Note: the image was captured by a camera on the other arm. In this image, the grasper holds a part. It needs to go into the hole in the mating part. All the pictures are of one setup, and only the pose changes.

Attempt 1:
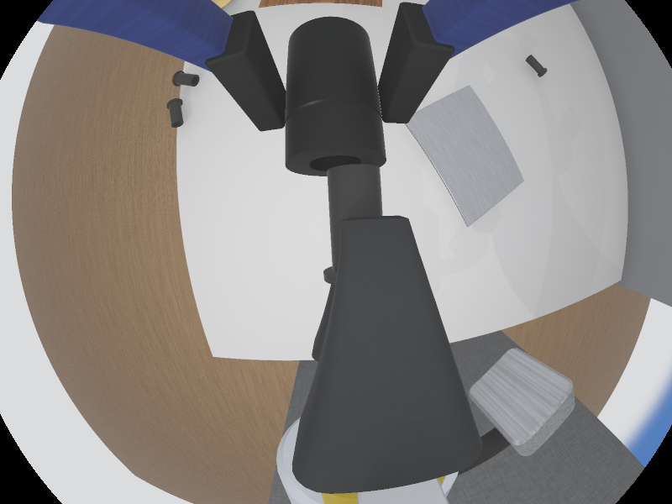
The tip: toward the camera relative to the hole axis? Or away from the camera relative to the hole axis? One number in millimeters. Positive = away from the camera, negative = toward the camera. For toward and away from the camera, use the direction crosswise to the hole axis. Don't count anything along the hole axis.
0.0

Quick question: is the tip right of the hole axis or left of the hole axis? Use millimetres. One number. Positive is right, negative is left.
4.5

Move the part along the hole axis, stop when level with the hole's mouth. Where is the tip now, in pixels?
[353, 163]

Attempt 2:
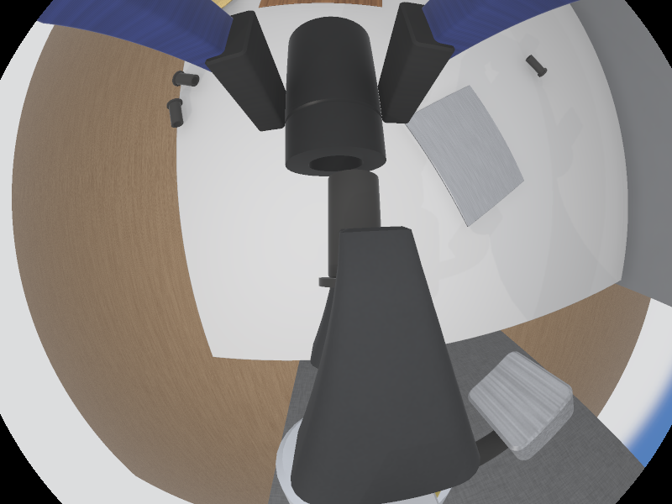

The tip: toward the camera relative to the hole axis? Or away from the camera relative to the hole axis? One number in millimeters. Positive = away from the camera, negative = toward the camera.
3.0

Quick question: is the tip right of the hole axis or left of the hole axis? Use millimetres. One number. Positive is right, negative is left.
4.4

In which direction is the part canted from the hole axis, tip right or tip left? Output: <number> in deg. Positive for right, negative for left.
2

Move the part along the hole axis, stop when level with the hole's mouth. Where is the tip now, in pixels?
[352, 166]

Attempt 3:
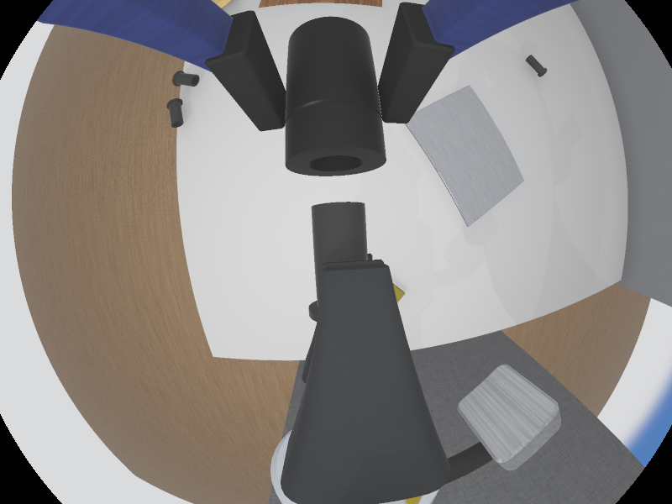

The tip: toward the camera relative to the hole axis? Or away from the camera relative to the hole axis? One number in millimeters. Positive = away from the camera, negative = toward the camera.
0.0

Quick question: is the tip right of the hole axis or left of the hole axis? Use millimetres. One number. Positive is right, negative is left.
0.0

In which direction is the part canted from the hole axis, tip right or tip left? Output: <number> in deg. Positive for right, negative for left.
0

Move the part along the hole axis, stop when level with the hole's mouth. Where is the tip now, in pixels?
[335, 164]

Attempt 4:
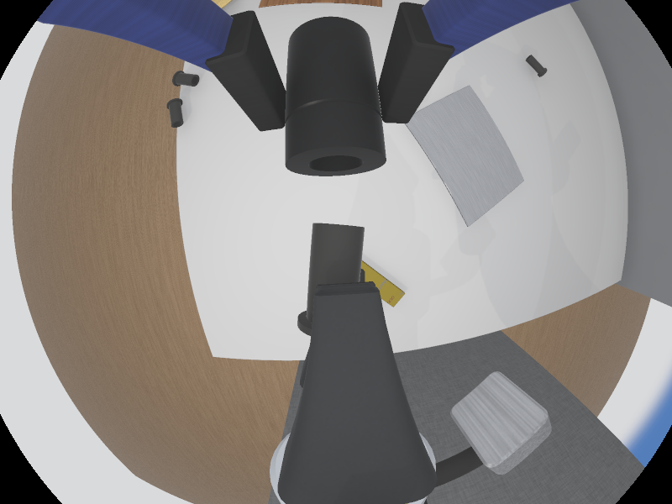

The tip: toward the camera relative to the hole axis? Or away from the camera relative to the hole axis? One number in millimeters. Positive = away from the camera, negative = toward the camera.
1.9

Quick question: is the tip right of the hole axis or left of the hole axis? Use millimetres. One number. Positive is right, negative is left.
-0.1

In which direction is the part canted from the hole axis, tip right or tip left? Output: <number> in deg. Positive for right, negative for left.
8

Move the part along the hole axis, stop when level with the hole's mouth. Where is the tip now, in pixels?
[335, 166]

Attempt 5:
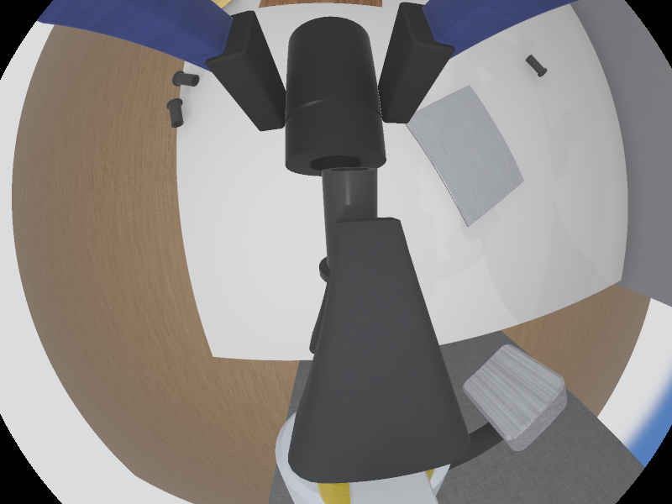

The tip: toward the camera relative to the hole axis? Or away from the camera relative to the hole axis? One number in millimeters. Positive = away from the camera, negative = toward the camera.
-3.5

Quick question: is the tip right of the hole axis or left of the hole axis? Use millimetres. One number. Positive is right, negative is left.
3.4

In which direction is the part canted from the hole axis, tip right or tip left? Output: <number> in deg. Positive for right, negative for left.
1

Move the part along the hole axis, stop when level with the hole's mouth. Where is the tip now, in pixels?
[348, 159]

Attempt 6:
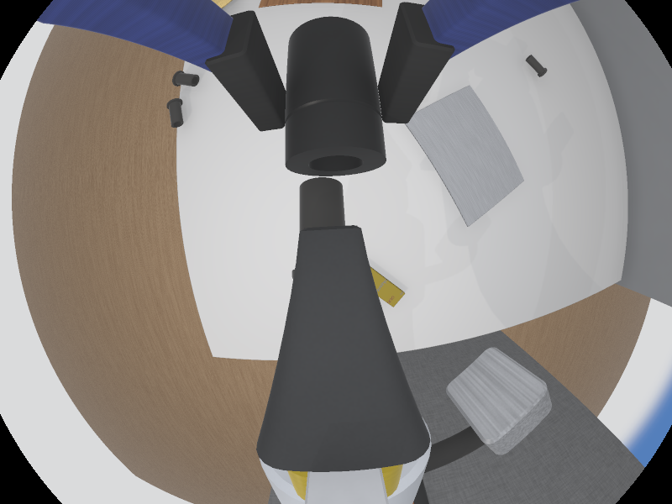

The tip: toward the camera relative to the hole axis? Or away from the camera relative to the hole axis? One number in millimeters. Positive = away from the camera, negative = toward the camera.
13.8

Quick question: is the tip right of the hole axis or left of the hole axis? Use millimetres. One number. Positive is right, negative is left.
-4.5

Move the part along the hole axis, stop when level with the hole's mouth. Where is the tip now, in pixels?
[320, 177]

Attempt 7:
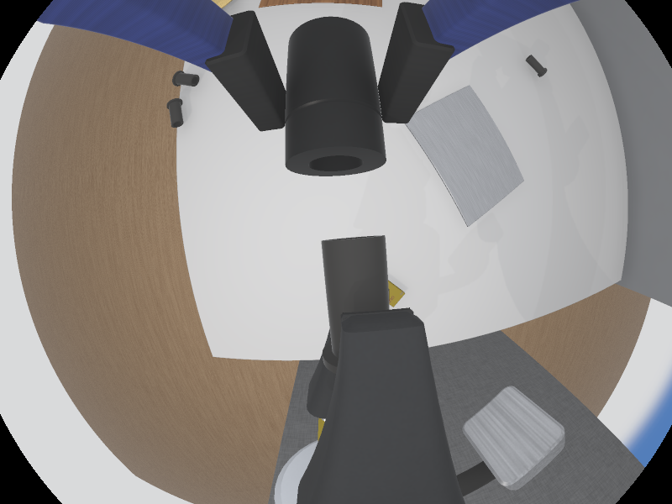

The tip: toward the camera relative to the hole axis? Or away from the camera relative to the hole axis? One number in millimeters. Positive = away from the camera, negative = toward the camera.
-9.7

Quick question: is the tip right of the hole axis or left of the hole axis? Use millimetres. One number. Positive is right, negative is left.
3.1

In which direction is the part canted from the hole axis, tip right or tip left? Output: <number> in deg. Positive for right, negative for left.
-2

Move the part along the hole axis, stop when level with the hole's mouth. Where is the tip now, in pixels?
[348, 151]
